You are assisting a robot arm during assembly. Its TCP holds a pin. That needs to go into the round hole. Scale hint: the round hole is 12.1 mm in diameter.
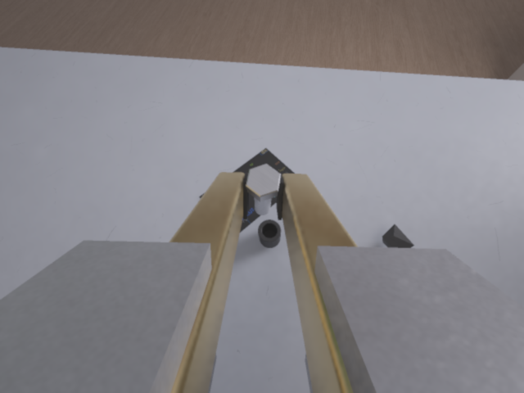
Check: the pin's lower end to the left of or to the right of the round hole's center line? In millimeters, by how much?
Left, 3.6 mm
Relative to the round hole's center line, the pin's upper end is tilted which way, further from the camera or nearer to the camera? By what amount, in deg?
Nearer, 6°
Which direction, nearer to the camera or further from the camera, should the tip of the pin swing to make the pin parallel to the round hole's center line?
Nearer
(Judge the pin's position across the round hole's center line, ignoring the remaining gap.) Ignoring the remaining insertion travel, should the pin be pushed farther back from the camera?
Yes.
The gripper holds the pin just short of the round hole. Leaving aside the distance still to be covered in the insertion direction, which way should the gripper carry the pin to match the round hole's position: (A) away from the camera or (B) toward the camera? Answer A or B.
A
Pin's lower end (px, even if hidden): (262, 208)
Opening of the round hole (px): (269, 230)
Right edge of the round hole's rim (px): (277, 229)
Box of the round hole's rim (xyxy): [261, 223, 277, 237]
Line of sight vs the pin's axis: 18°
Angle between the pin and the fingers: 40°
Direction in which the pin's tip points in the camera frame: [0.00, 0.38, 0.93]
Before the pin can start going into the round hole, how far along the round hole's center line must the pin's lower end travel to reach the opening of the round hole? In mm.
Hard to tell at this size: probably 39 to 59 mm. A closer look would help.
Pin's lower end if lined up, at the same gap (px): (268, 205)
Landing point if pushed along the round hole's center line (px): (265, 233)
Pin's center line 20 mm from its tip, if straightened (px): (260, 193)
